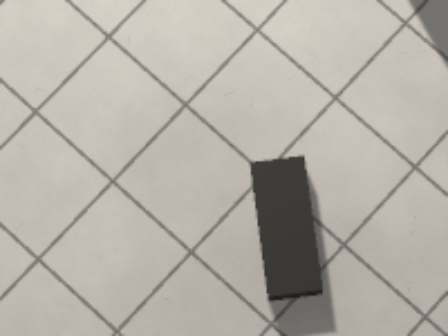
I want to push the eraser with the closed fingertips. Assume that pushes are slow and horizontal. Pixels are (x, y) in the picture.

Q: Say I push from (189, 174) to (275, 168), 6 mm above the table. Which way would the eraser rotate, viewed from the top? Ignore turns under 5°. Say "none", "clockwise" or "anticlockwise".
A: clockwise
